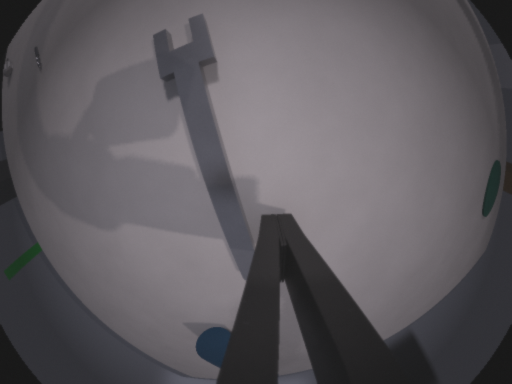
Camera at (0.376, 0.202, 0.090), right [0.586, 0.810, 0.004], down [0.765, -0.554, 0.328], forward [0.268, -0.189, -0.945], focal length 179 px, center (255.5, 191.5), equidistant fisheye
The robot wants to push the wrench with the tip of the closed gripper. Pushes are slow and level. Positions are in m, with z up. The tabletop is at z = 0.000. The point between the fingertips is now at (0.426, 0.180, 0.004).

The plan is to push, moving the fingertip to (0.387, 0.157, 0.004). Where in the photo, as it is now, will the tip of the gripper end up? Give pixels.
(199, 202)

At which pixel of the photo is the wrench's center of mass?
(208, 144)

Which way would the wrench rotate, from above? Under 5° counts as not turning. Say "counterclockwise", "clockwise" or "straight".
clockwise

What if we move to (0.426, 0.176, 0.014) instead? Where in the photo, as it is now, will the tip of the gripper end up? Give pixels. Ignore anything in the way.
(270, 245)

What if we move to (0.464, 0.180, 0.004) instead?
(306, 269)

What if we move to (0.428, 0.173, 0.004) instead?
(267, 240)

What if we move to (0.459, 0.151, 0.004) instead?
(266, 283)
